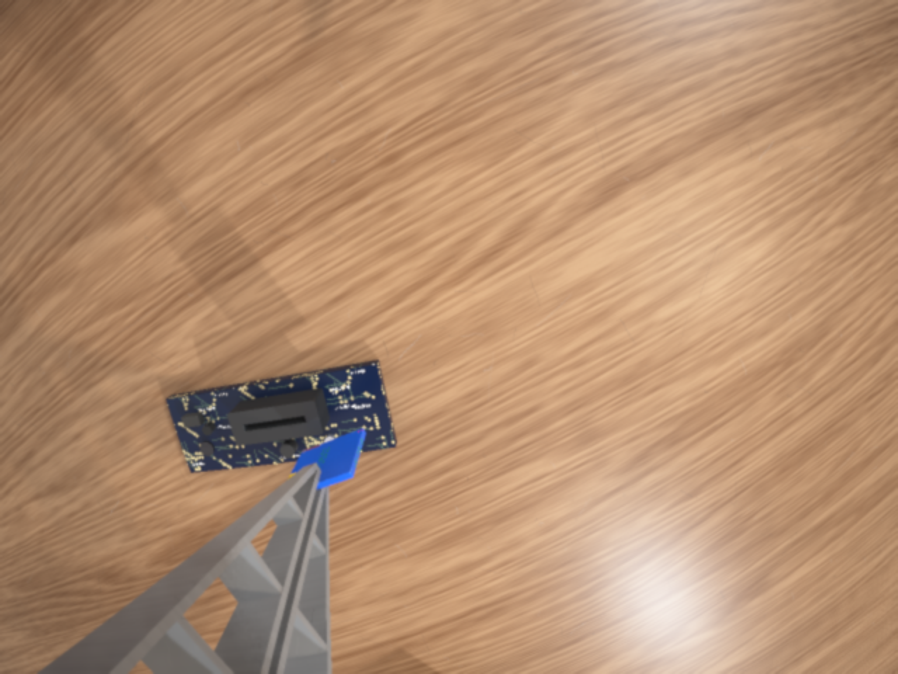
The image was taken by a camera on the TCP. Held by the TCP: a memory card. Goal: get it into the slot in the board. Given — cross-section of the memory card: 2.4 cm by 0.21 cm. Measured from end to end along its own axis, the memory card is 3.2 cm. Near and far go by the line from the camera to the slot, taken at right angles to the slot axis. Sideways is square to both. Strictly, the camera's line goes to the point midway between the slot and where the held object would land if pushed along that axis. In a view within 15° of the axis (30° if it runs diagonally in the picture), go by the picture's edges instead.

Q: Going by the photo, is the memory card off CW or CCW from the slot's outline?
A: It's off 12° CCW.
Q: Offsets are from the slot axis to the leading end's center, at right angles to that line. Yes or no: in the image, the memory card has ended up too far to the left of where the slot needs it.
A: No
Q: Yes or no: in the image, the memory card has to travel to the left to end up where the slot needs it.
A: Yes
